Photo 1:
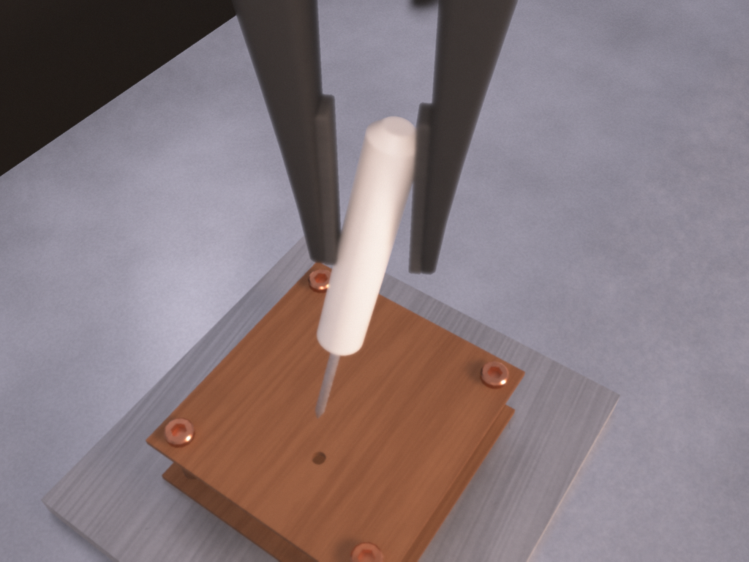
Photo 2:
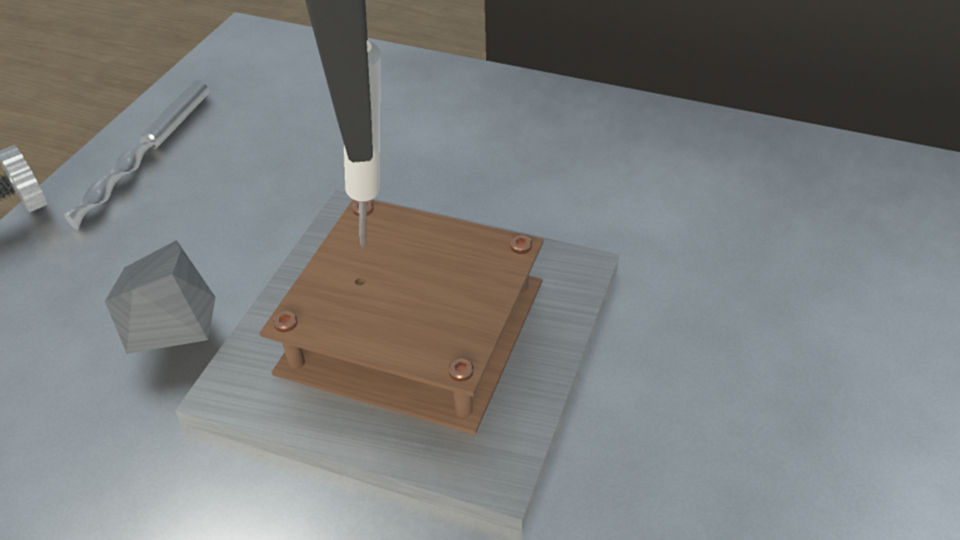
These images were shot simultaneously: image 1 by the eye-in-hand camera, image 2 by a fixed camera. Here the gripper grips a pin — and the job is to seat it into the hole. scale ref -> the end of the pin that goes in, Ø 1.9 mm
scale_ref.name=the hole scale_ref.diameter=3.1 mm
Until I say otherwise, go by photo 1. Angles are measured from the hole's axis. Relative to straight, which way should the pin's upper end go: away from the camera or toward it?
Its upper end should go toward the camera.
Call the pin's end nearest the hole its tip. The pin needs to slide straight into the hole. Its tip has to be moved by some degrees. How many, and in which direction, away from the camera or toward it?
3 degrees, away from the camera.
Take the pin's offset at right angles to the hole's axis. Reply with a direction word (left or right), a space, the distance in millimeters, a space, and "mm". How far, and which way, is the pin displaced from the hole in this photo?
right 1 mm
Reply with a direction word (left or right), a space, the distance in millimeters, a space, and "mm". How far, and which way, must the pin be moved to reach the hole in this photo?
left 1 mm
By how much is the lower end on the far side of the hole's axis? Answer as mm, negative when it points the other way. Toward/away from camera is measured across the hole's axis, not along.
2
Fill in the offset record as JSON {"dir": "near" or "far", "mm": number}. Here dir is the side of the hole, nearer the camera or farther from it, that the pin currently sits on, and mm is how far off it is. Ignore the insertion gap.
{"dir": "far", "mm": 2}
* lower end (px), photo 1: [317, 418]
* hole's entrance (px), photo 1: [318, 458]
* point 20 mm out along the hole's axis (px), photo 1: [313, 412]
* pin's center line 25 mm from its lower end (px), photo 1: [338, 344]
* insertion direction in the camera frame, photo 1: [0.00, 0.63, 0.77]
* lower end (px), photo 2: [363, 248]
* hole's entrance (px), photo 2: [360, 281]
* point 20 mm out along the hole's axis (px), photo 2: [351, 232]
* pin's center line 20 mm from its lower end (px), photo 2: [362, 205]
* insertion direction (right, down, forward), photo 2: [0.03, 0.70, 0.71]
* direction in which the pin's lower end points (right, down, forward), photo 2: [-0.10, 0.56, 0.82]
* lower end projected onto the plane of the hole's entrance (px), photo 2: [368, 280]
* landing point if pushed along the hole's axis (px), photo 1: [320, 447]
